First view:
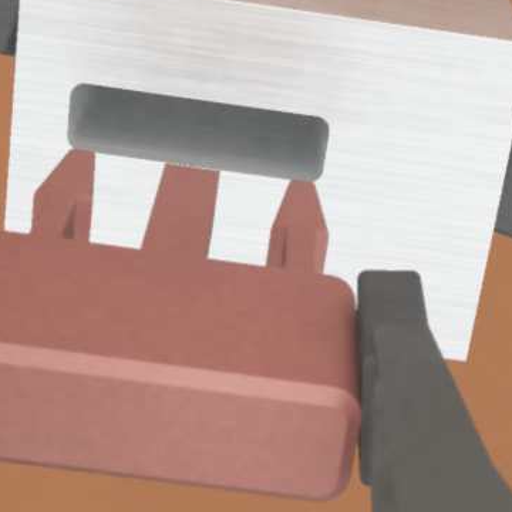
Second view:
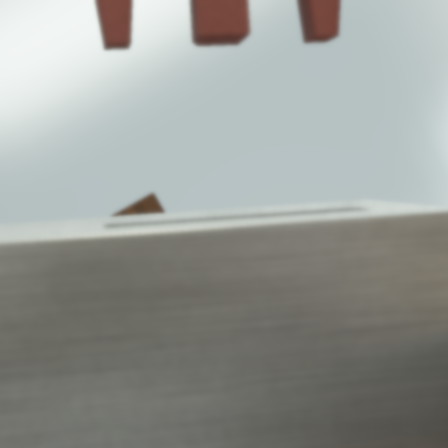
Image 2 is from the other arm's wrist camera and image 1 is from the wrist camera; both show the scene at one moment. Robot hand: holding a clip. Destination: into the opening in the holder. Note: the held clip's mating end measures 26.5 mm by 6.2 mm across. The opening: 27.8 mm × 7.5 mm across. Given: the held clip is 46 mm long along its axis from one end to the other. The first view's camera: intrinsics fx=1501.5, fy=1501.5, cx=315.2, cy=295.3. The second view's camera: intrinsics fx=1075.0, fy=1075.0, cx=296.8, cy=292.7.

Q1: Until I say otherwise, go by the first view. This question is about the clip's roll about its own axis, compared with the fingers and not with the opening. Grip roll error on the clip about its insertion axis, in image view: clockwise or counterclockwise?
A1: clockwise
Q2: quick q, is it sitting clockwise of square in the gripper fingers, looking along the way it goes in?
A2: yes
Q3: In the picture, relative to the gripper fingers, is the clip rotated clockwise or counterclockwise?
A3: It's rotated clockwise.
